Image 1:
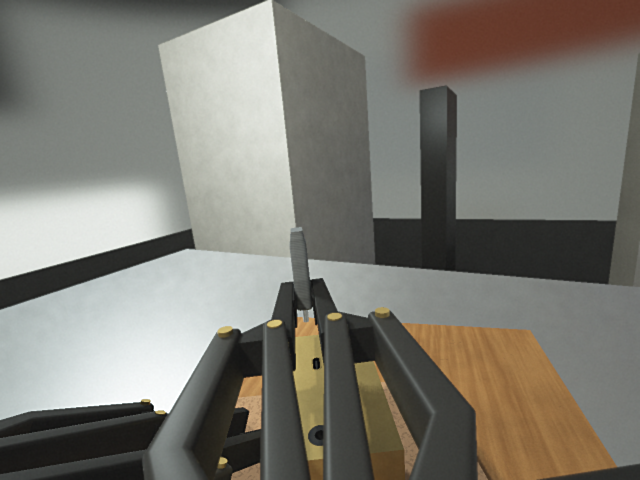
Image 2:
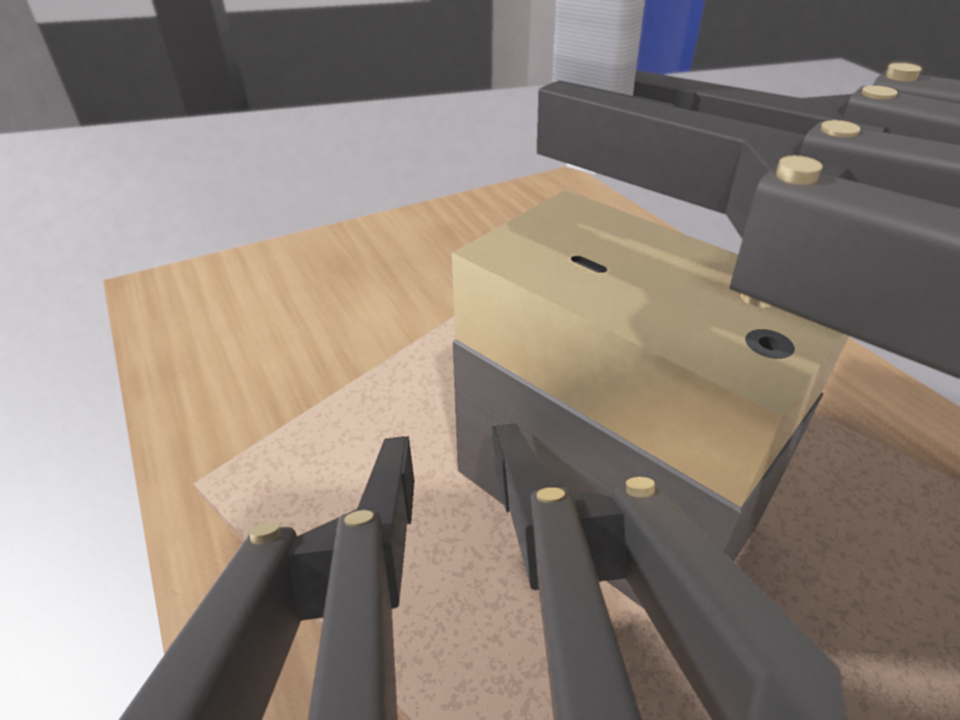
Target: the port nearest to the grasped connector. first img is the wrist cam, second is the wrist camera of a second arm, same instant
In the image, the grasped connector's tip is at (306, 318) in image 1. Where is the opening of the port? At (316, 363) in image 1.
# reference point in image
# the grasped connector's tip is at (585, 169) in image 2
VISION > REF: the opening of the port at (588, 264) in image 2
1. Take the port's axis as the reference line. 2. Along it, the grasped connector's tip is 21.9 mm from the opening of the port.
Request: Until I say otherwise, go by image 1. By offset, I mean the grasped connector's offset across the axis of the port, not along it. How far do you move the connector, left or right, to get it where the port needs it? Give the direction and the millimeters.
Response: 2.5 mm right
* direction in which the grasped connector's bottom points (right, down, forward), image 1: [0.09, 0.97, 0.21]
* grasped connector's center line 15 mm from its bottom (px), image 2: (592, 89)
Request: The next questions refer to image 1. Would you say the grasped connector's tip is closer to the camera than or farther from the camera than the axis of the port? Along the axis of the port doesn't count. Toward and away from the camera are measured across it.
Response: farther
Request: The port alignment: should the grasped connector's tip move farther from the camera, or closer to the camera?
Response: closer
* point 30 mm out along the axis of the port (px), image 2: (606, 127)
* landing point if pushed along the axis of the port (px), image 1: (310, 361)
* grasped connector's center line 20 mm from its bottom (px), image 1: (301, 276)
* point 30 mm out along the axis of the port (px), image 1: (310, 303)
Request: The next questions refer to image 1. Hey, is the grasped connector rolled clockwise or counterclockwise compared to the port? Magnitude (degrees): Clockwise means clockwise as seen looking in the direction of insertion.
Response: 2° counterclockwise
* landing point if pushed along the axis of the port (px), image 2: (574, 265)
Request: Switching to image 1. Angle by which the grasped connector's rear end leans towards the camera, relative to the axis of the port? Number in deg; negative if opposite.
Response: -2
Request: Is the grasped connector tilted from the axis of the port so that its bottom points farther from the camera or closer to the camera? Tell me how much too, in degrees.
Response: 2° closer
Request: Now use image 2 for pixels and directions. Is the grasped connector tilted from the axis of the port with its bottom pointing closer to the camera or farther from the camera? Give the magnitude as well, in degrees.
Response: 1° closer
